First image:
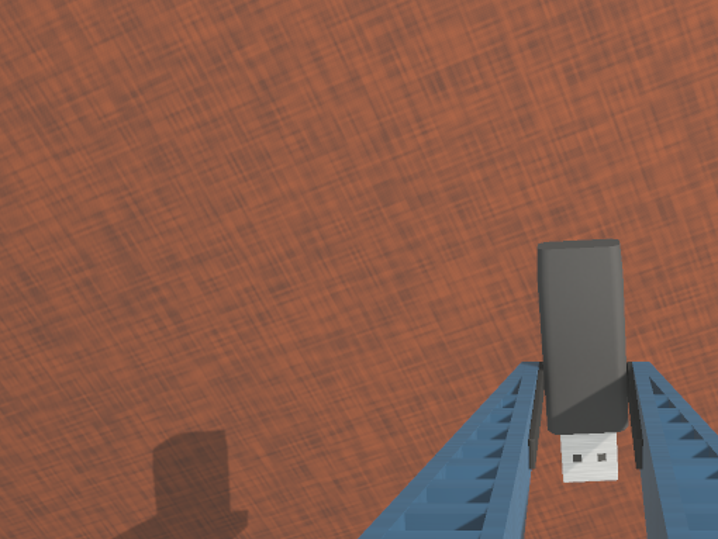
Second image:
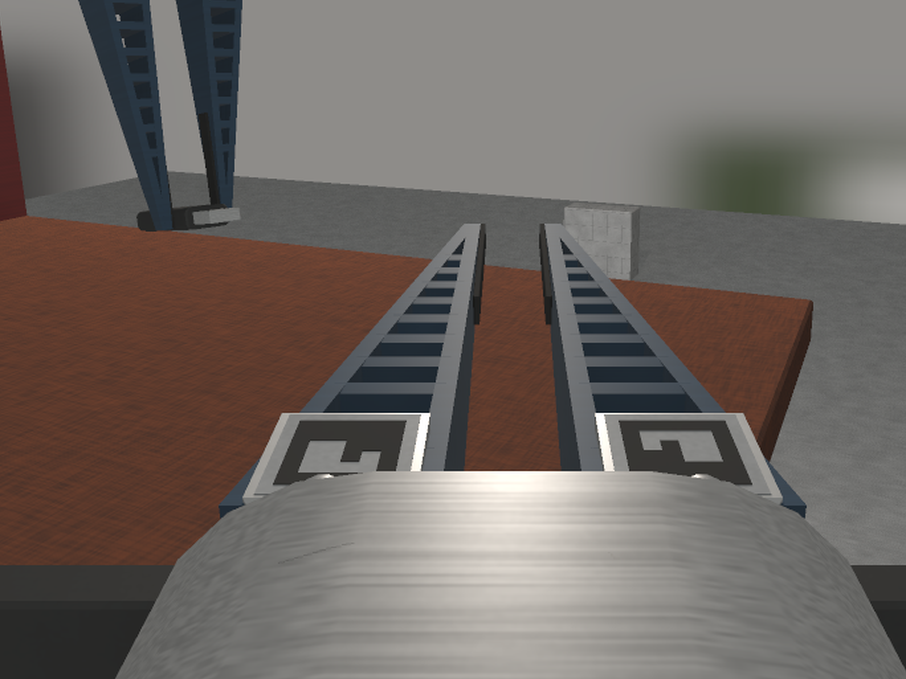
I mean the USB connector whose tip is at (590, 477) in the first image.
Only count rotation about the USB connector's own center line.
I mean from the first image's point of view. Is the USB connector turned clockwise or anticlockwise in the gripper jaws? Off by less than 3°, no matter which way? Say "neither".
neither
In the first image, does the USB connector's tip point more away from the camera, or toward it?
Away
